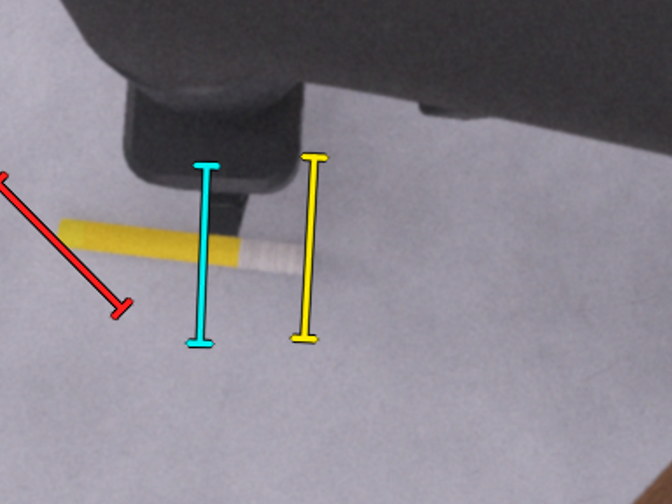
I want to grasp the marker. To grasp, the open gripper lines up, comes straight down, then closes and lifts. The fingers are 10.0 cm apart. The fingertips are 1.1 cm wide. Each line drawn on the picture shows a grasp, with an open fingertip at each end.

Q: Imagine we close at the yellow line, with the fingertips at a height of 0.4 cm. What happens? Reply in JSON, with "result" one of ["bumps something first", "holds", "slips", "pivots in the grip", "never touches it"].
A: {"result": "holds"}
